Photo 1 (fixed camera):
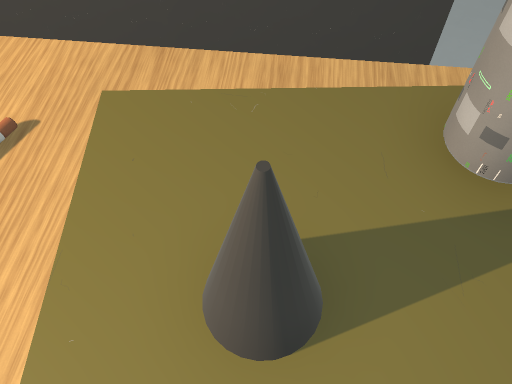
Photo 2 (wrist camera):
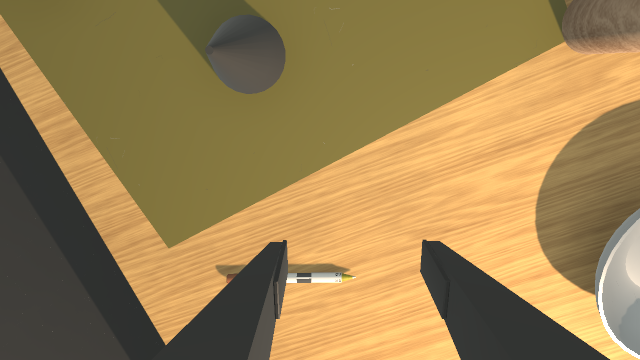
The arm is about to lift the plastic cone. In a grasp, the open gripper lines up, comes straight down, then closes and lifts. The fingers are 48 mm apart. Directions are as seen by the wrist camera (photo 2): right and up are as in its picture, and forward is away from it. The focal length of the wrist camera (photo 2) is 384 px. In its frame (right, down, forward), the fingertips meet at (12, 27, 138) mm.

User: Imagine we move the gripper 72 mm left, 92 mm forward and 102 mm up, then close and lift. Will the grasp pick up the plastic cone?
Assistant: Yes.
